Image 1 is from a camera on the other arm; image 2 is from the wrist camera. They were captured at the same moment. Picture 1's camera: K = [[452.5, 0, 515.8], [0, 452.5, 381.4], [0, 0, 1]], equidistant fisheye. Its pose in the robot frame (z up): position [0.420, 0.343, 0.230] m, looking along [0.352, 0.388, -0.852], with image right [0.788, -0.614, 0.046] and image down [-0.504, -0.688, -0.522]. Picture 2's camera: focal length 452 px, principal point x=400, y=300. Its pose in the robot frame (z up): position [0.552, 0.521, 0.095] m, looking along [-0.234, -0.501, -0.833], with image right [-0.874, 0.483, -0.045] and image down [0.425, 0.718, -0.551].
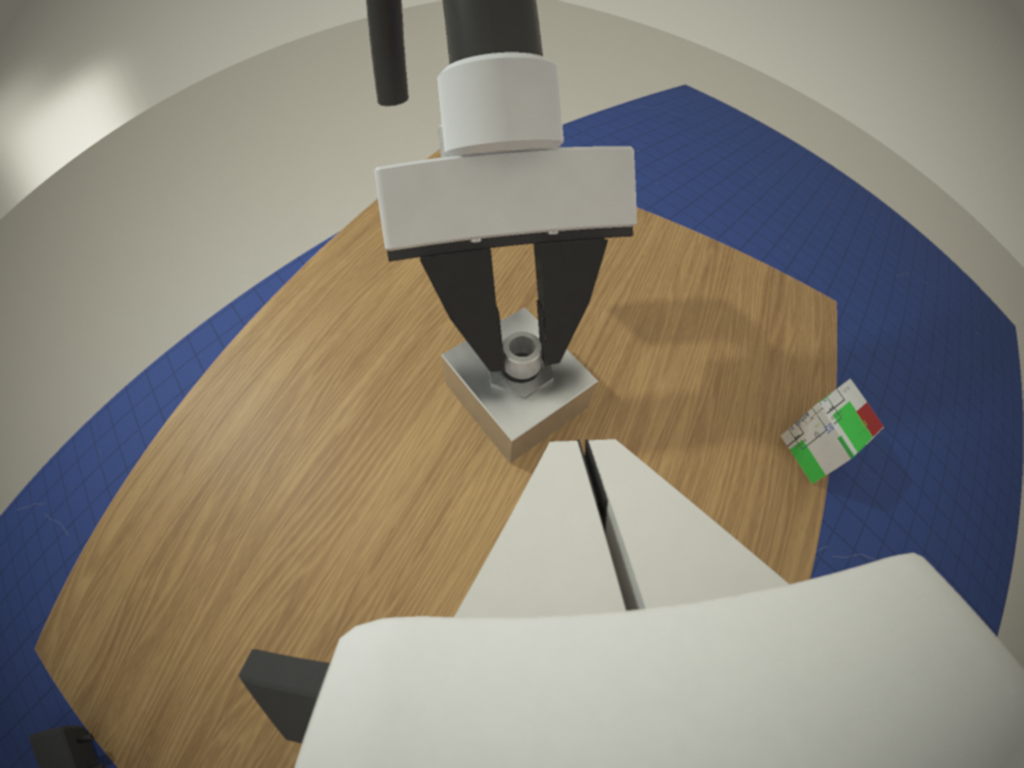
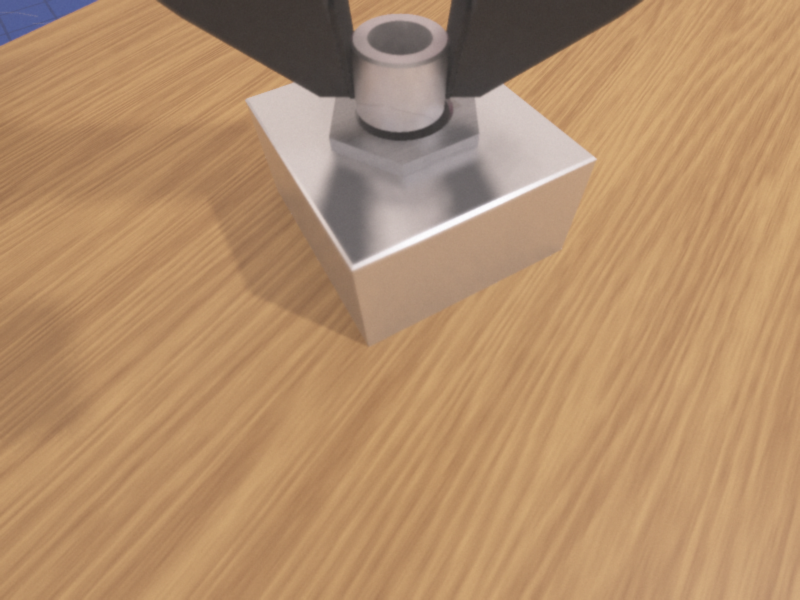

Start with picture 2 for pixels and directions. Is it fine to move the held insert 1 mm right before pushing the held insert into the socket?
Not yet. Tilt the held insert's top 3° left, pivoting on its lower end. Then make that move, and slide it straight in.
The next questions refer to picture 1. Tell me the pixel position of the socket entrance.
x=520, y=365
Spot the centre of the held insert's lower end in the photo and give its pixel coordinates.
x=521, y=362
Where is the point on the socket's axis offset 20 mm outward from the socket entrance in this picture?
x=522, y=342
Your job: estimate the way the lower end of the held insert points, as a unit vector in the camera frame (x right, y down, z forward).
[0.00, 0.53, 0.85]
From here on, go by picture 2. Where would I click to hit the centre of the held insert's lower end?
x=400, y=103
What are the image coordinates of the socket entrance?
x=404, y=109
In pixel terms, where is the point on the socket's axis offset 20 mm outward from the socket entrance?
x=400, y=14
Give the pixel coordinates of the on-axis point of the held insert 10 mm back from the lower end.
x=400, y=59
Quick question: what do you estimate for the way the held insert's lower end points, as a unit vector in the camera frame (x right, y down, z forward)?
[0.00, 0.54, 0.84]
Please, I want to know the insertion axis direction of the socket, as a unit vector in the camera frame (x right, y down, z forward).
[0.05, 0.55, 0.83]
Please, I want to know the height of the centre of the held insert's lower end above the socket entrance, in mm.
2
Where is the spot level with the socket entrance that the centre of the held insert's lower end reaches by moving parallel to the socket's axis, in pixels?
x=400, y=110
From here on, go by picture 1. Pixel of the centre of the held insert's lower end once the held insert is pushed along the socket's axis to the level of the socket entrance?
x=521, y=364
